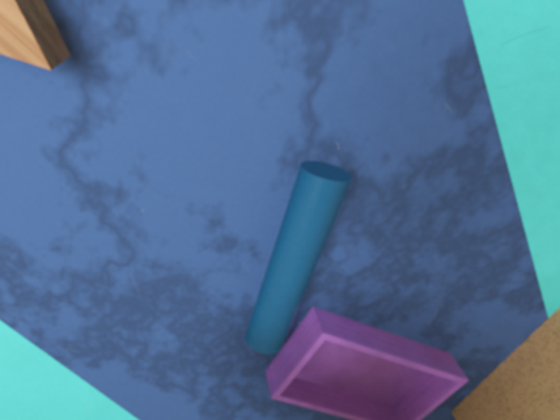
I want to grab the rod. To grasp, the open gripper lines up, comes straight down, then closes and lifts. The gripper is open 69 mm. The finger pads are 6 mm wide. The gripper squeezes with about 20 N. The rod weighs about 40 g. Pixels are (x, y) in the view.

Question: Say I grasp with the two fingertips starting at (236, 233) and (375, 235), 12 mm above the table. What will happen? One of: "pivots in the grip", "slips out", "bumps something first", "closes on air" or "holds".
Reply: holds
